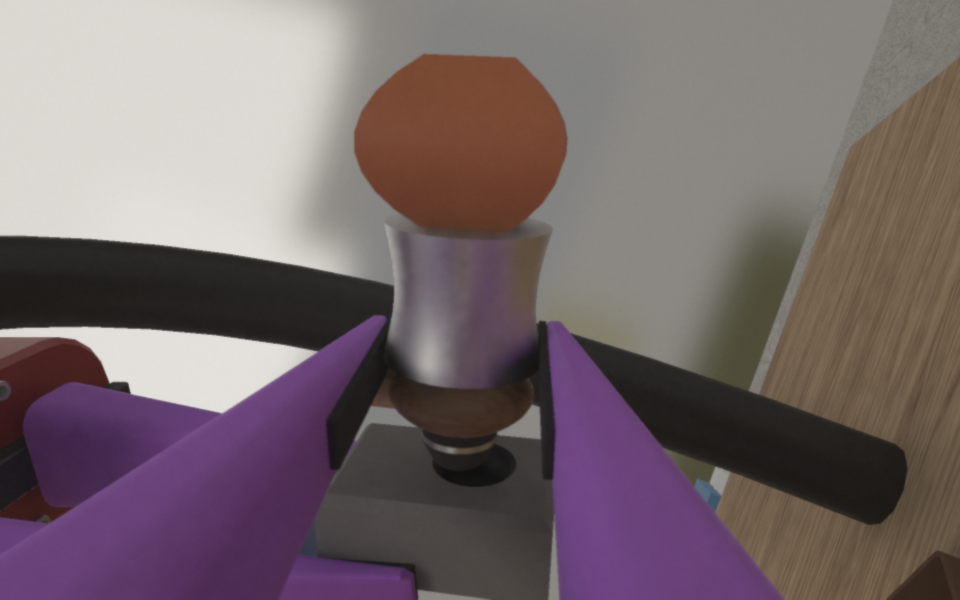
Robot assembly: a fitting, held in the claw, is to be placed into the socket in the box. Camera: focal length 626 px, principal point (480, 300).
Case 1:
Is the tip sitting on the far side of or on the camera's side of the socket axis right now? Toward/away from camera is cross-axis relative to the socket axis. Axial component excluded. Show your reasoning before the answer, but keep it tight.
Tip at (458, 456), socket at (474, 462)
Gap along the axis ≈ 2.8 mm
Pushed straight in, it lands at (458, 470)
Its miss has a component of 8.6 px towards the camera
Scale that way ≈ 3.1 px/mm
Offset = 8.6 / 3.1 = 2.8 mm
=> Camera's side
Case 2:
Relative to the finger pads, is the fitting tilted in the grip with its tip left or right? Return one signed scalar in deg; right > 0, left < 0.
-2
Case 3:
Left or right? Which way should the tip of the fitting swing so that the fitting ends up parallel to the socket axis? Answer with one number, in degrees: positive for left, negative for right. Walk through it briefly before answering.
Tip at (458, 456)
50 mm back along its center line: (471, 169)
If it were straight, that would be at (461, 170)
The difference has a component of 9.6 px right
At about 6.51 px/mm, that's 9.6 / 6.51 = 1.5 mm
Its tail end leans asin(1.5 / 50) = 2° that way, so its tip points left
=> -2
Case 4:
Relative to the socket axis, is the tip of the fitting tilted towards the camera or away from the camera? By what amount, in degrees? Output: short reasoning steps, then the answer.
Tip at (458, 456)
50 mm back along its center line: (471, 169)
If it were straight, that would be at (461, 170)
The difference has a component of 0.9 px away from the camera
At about 0.72 px/mm, that's 0.9 / 0.72 = 1.2 mm
Its tail end leans asin(1.2 / 50) = 1° that way, so its tip points towards the camera
=> 1° towards
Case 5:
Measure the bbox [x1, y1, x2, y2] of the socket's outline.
[436, 442, 512, 484]
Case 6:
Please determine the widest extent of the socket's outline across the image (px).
75
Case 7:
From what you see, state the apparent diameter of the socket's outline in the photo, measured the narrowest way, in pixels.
42
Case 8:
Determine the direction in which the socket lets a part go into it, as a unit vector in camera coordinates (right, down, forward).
[-0.02, 0.95, 0.31]
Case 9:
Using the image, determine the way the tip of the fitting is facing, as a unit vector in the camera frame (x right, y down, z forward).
[-0.05, 0.96, 0.28]
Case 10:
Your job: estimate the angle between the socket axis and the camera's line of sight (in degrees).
58
